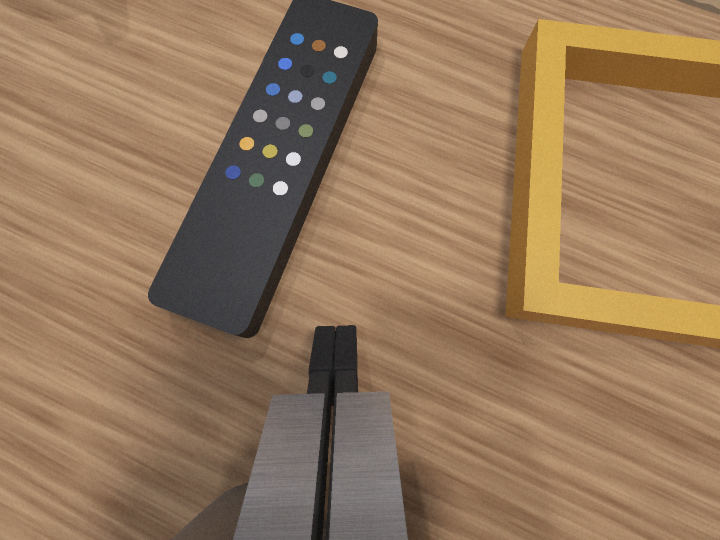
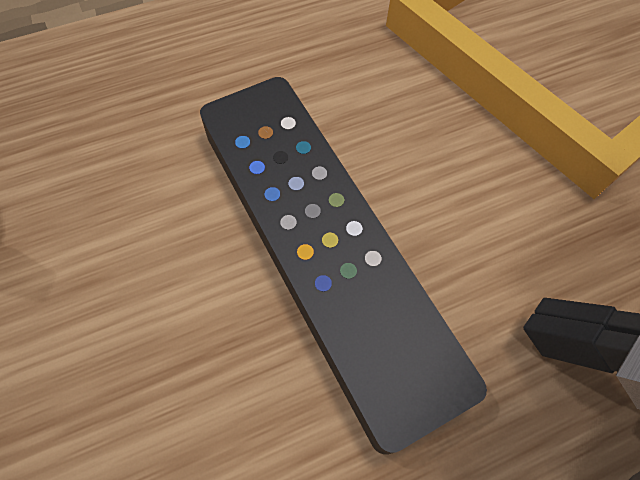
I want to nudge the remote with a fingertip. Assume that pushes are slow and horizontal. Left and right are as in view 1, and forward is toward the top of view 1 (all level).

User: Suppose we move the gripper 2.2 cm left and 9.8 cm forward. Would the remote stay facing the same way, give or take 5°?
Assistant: Yes.

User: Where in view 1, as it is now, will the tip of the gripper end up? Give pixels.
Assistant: (295, 143)
